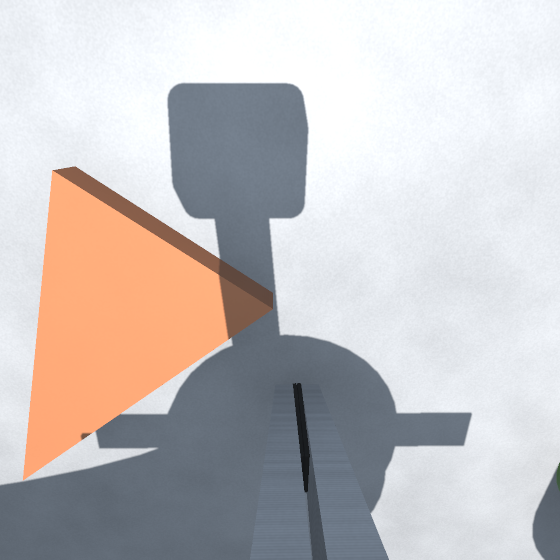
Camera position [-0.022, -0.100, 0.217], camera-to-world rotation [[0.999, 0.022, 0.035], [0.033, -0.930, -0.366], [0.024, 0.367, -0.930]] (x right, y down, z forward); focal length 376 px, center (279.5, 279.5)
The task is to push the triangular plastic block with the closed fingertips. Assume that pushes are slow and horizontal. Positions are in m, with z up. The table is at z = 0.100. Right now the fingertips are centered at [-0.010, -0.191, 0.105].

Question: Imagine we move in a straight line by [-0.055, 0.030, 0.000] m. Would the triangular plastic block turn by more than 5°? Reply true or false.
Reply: true

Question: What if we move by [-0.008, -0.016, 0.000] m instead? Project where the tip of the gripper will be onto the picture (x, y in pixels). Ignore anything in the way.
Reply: [274, 432]

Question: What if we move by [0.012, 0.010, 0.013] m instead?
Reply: [338, 400]
